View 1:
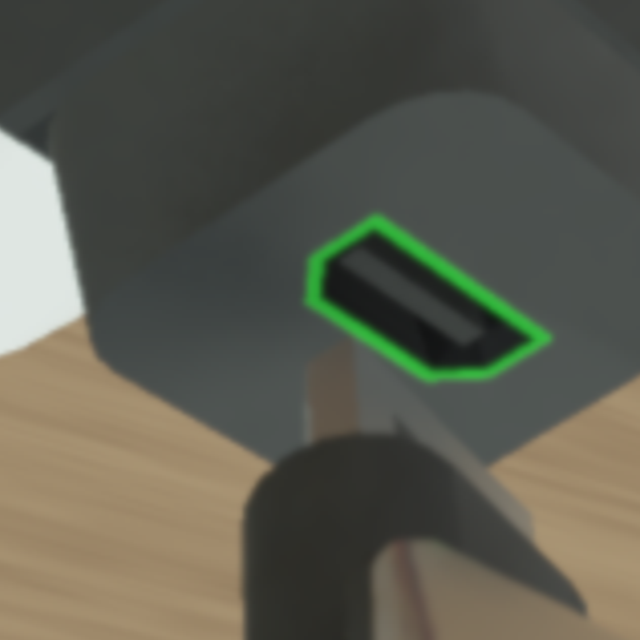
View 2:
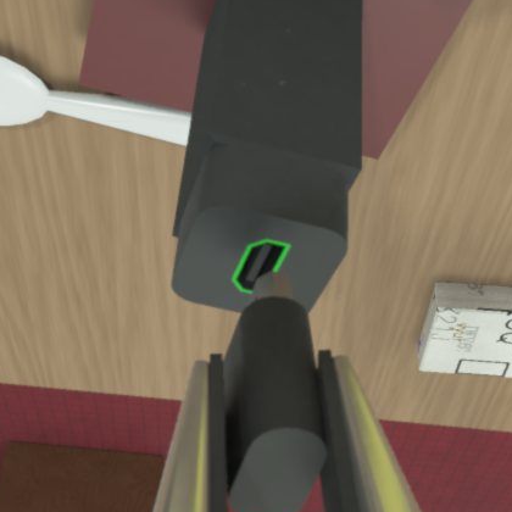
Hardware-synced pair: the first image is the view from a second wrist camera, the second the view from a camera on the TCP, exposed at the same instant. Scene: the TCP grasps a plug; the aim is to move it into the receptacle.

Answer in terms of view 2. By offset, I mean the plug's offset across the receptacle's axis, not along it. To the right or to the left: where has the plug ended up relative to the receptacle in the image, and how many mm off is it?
To the right, 1.1 mm
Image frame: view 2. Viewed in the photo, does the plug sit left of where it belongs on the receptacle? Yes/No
No
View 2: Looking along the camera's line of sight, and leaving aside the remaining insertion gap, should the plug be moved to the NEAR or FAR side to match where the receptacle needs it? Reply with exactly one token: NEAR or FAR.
FAR
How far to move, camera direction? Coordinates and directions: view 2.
5.1 mm away from the camera.
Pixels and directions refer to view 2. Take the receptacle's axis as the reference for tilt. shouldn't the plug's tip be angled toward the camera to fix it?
yes
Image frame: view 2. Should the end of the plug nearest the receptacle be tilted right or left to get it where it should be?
right
